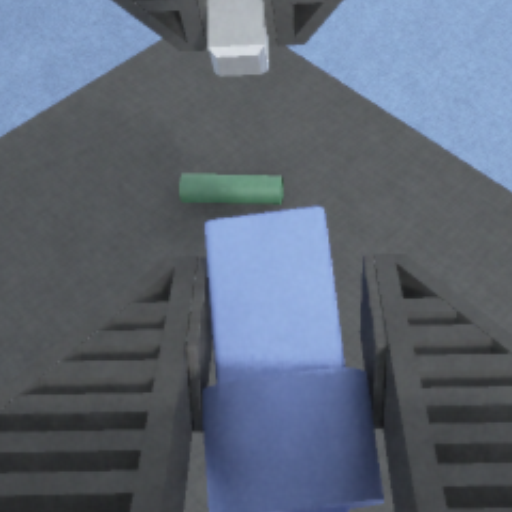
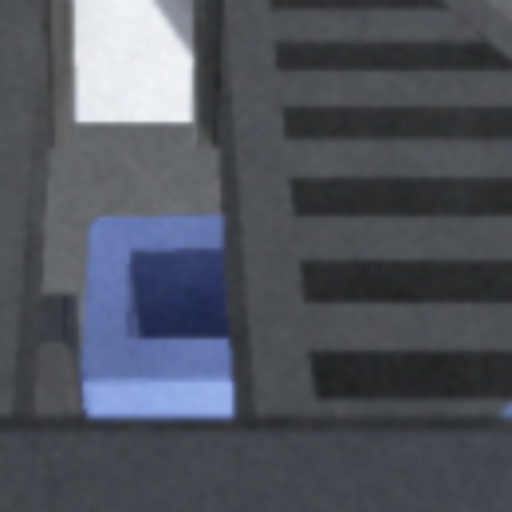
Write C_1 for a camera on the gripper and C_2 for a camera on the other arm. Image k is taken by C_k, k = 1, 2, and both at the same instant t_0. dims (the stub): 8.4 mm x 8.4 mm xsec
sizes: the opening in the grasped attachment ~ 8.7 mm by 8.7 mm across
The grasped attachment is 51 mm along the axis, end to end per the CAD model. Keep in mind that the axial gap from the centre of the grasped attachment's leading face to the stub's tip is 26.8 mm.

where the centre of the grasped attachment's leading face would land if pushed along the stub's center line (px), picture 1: (264, 63)
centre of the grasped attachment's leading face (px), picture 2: (178, 292)

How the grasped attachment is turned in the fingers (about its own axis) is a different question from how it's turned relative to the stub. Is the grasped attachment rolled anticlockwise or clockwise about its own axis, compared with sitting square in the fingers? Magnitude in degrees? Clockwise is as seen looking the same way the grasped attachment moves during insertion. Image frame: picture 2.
anticlockwise, 5°

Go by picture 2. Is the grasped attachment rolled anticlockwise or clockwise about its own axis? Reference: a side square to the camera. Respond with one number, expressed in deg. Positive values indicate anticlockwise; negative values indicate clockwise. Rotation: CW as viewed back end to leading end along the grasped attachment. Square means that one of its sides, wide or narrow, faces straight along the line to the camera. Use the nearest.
5
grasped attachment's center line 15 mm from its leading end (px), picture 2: (187, 394)
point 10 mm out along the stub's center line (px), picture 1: (240, 125)
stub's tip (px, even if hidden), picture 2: (133, 86)

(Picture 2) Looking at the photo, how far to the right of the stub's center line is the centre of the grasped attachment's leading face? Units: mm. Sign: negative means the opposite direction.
3.8

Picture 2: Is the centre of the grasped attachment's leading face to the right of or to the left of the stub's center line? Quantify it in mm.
right, 3.8 mm
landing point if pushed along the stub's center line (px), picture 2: (183, 89)
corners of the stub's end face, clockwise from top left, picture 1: (216, 57), (258, 54), (261, 74), (221, 76)
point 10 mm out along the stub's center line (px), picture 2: (133, 168)
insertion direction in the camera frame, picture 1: [-0.05, -0.93, 0.36]
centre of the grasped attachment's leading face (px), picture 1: (269, 231)

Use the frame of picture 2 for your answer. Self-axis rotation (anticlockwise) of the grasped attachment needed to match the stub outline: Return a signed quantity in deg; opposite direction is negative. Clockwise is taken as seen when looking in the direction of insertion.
-2
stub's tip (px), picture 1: (239, 65)

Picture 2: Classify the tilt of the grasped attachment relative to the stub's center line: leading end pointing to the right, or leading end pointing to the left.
left
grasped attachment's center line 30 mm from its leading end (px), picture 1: (292, 451)

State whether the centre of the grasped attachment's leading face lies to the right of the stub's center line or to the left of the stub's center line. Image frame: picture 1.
right

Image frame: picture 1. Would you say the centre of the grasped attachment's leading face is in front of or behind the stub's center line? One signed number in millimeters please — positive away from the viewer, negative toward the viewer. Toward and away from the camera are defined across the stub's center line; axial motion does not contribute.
-0.6

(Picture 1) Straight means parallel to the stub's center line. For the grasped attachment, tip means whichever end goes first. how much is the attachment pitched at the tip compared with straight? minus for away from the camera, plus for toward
-2°

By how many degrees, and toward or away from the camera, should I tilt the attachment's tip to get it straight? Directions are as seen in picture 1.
2 degrees, toward the camera.
